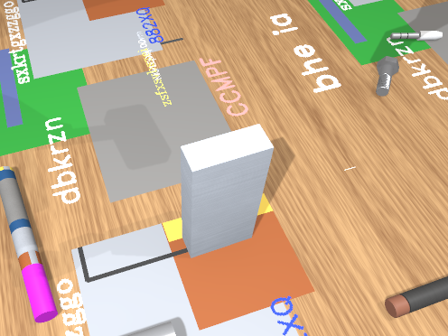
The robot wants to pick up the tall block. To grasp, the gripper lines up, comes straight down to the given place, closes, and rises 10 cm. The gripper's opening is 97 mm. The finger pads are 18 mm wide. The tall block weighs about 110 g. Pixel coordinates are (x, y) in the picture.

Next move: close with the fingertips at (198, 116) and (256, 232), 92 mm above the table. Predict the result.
It's held firmly, and lifts cleanly.
